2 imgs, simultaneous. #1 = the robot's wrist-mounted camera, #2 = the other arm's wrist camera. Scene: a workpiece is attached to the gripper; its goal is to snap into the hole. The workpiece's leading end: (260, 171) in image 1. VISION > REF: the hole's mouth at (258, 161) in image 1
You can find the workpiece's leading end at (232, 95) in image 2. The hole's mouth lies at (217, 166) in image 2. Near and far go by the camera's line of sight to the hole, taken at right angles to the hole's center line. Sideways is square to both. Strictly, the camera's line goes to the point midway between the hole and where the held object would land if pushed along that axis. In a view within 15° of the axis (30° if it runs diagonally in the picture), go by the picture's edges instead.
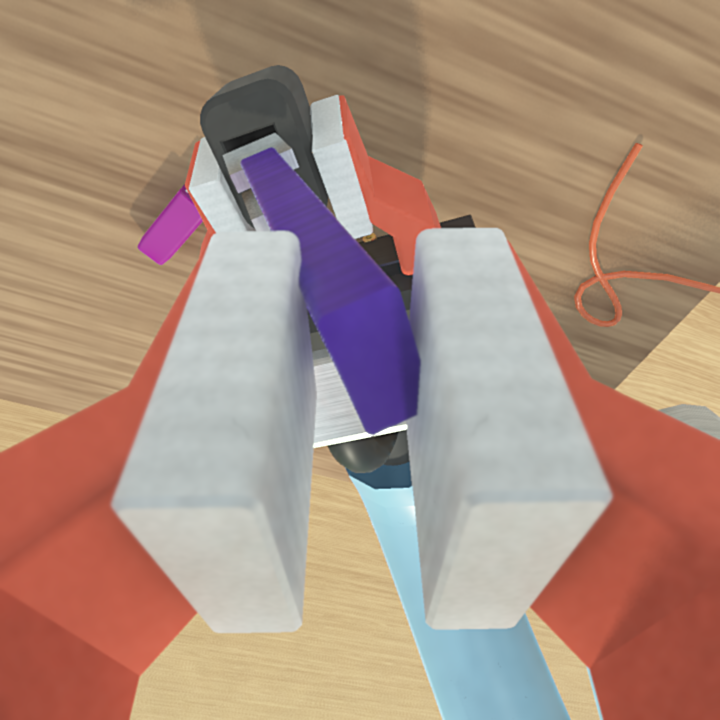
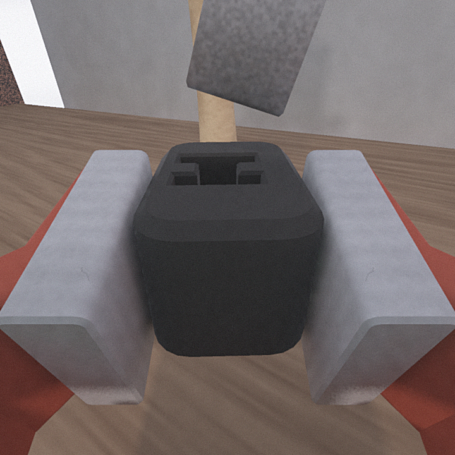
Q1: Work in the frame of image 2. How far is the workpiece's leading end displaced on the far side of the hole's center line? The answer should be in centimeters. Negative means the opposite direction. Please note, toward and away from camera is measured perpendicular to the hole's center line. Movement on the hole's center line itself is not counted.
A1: 0.0

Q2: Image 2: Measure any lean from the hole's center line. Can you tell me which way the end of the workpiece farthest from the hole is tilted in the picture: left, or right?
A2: Right

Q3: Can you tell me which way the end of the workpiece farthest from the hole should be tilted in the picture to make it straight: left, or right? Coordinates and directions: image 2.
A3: Left

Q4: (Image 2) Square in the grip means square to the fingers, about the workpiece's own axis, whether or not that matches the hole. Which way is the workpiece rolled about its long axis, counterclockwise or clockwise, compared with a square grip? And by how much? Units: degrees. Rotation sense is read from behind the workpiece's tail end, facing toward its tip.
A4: Counterclockwise, 18°

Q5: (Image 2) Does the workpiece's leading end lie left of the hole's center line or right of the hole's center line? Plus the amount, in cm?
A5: Right, 0.2 cm

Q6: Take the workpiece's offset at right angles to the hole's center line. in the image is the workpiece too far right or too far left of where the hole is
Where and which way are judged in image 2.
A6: too far right
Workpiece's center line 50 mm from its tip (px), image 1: (303, 240)
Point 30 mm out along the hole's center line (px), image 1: (236, 206)
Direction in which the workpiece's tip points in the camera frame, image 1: [-0.30, -0.53, 0.80]
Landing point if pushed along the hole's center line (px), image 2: (232, 166)
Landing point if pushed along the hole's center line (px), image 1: (267, 157)
